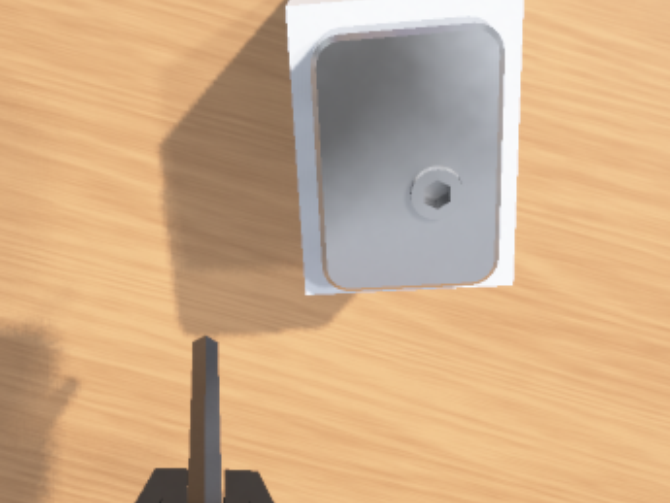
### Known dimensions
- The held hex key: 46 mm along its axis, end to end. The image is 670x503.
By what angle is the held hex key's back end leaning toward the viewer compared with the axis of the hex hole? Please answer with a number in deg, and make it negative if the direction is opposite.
+1
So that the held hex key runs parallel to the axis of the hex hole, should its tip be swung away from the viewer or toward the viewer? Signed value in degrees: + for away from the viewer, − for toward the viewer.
-1
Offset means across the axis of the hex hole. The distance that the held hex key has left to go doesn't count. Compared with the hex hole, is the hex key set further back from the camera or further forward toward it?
Further back
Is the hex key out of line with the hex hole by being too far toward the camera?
No
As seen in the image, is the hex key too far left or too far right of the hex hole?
Too far left
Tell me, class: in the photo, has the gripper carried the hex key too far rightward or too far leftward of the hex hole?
It has carried it too far leftward.
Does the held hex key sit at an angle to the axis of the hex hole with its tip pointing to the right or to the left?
Left
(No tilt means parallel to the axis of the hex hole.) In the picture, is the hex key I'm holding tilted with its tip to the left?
Yes
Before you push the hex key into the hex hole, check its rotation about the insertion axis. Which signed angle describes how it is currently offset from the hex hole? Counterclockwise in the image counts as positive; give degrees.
-8°
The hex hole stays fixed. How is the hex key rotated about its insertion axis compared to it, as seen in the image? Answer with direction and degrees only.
clockwise 8 degrees
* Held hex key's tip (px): (205, 347)
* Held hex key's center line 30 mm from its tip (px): (204, 478)
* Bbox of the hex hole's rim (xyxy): [423, 180, 450, 208]
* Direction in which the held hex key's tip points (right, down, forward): [-0.04, -0.45, 0.89]
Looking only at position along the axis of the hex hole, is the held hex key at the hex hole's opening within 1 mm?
No
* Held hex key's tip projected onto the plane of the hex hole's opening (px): (223, 291)
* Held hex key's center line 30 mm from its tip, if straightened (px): (161, 480)
